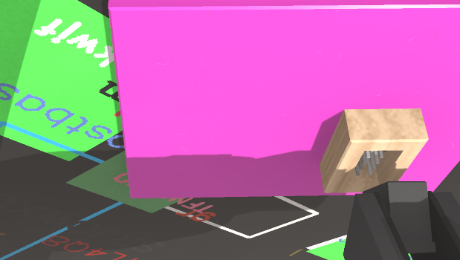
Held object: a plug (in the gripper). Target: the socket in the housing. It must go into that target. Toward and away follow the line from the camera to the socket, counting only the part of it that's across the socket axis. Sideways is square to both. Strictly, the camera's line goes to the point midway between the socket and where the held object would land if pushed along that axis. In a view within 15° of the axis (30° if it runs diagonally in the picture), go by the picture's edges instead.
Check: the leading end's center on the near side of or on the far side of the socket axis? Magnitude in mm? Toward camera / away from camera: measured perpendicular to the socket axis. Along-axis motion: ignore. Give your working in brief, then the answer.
Leading end at (392, 186), socket at (372, 169)
Gap along the axis ≈ 4.2 mm
Pushed straight in, it lands at (388, 170)
Its miss has a component of 3.8 px to the far side
Scale that way ≈ 1.82 px/mm
Offset = 3.8 / 1.82 = 2.1 mm
Final answer: 2.1 mm to the far side

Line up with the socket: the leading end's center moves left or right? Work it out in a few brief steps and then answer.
Leading end at (392, 186), socket at (372, 169)
Gap along the axis ≈ 4.2 mm
Pushed straight in, it lands at (388, 170)
Its miss has a component of 15.9 px right
Scale that way ≈ 4.47 px/mm
Offset = 15.9 / 4.47 = 3.6 mm
Final answer: left

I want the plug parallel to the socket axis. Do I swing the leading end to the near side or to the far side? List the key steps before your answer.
If it were straight, the plug would be seen about 67° from end-on
It's seen about 83° from end-on
Its tail end leans 83 - 67 = 16° to the far side, so its leading end points to the near side
Final answer: far side

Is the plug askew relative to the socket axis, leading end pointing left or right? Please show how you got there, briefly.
Leading end at (392, 186)
10 mm back along its center line: (396, 230)
If it were straight, that would be at (401, 227)
The difference has a component of 5.7 px left
At about 4.66 px/mm, that's 5.7 / 4.66 = 1.2 mm
Its tail end leans asin(1.2 / 10) = 7° that way, so its leading end points right
Final answer: right

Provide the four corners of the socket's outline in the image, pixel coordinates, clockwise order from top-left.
(364, 150), (403, 150), (379, 185), (344, 186)

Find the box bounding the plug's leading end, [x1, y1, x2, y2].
[362, 180, 426, 191]

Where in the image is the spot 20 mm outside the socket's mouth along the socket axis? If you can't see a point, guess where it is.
(389, 251)

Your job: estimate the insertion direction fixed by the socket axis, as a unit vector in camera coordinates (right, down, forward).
[-0.02, -0.86, 0.51]

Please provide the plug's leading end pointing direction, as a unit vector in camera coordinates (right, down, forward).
[-0.01, -0.98, 0.22]
